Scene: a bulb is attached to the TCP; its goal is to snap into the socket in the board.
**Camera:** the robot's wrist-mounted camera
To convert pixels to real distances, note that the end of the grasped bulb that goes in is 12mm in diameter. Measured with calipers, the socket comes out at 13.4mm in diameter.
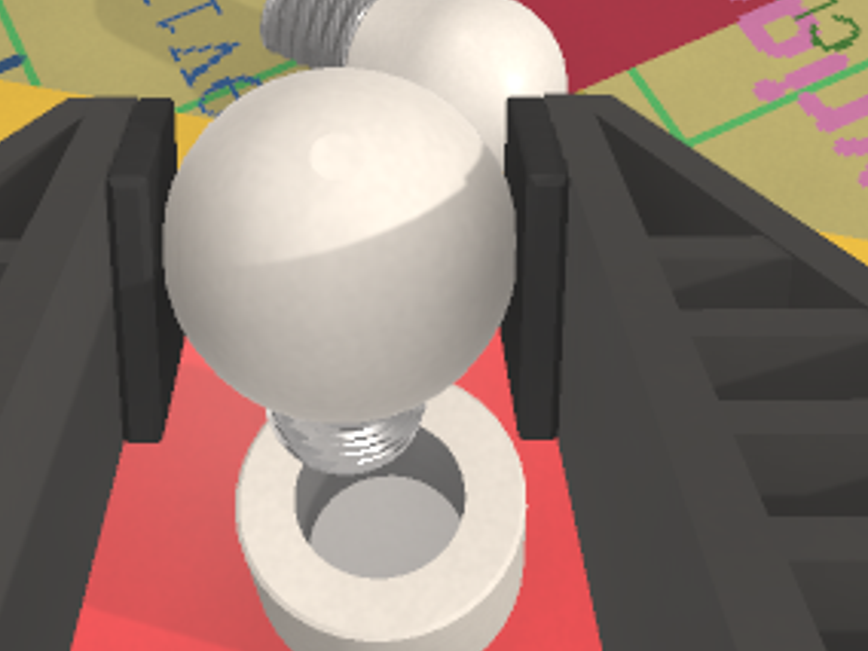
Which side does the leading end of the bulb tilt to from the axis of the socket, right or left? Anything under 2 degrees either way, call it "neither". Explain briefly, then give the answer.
Leading end at (345, 402)
30 mm back along its center line: (339, 208)
If it were straight, that would be at (307, 182)
The difference has a component of 27.4 px right
At about 17.24 px/mm, that's 27.4 / 17.24 = 1.6 mm
Its top leans asin(1.6 / 30) = 3° that way, so its leading end points left
So: left

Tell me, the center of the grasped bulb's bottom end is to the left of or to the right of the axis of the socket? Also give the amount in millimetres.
1.4 mm left

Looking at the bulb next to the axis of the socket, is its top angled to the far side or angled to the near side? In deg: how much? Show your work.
If it were straight, the bulb would be seen about 26° from end-on
It's seen about 22° from end-on
Its top leans 26 - 22 = 4° to the near side, so its leading end points to the far side
So: 4 degrees to the near side

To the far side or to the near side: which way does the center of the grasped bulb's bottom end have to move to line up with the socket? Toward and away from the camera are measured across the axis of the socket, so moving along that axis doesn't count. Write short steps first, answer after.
Leading end at (345, 402), socket at (379, 496)
Gap along the axis ≈ 10.5 mm
Pushed straight in, it lands at (355, 458)
Its miss has a component of 41.0 px to the far side
Scale that way ≈ 11.84 px/mm
Offset = 41.0 / 11.84 = 3.5 mm
So: near side

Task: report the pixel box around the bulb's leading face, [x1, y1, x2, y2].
[268, 331, 423, 475]

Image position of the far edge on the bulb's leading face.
(334, 331)

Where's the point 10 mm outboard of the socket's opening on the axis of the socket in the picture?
(371, 444)

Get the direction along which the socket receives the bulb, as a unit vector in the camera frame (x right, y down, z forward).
[0.06, 0.52, 0.85]

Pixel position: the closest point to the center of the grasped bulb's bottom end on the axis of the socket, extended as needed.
(371, 441)

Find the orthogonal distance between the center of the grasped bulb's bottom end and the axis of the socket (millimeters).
3.7
